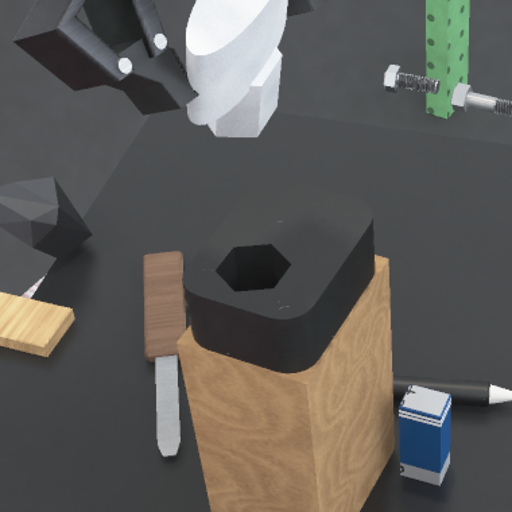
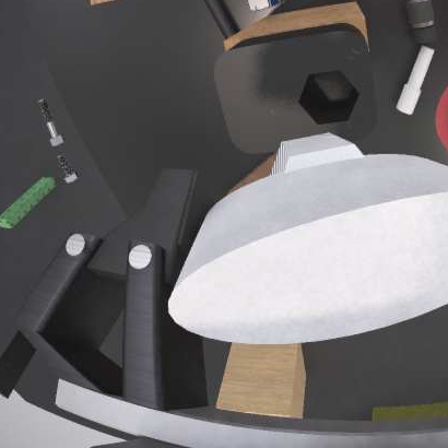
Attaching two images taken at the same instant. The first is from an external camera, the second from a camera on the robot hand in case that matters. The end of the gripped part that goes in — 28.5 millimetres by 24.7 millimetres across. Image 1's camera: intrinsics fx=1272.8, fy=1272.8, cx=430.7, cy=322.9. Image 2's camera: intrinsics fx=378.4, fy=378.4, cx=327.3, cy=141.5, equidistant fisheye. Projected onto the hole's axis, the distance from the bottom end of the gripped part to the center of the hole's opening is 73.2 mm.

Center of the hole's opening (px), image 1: [253, 267]
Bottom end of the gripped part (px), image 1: [235, 108]
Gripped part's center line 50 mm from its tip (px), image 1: [239, 19]
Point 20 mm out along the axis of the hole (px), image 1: [248, 228]
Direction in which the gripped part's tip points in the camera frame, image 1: [-0.16, 0.41, 0.90]
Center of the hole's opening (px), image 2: [328, 98]
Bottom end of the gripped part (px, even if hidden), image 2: [312, 177]
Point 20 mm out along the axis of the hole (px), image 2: [327, 112]
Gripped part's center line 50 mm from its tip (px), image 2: [351, 232]
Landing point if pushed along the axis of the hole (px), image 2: [323, 99]
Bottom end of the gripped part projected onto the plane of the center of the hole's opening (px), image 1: [256, 263]

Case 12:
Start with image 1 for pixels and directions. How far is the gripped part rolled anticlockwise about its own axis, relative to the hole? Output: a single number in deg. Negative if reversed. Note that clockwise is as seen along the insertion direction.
0

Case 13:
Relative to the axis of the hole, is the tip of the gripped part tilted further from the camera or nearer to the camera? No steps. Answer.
Further

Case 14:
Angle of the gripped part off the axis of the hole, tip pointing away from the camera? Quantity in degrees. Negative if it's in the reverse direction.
22

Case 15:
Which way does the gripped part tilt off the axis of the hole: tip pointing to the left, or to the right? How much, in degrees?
Left, 6 degrees

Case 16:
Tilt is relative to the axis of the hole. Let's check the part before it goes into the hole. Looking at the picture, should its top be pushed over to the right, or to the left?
Left

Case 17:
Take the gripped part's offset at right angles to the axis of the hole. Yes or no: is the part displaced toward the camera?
No

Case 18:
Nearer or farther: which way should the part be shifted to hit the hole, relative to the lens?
Nearer

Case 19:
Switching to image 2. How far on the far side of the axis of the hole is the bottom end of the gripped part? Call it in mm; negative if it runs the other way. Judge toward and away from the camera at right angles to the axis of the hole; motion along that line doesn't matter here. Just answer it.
0.8

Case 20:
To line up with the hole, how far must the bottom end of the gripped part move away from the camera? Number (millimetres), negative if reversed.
-0.8

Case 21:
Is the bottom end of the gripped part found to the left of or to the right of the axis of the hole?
Left

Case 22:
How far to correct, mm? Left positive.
-2.4 mm
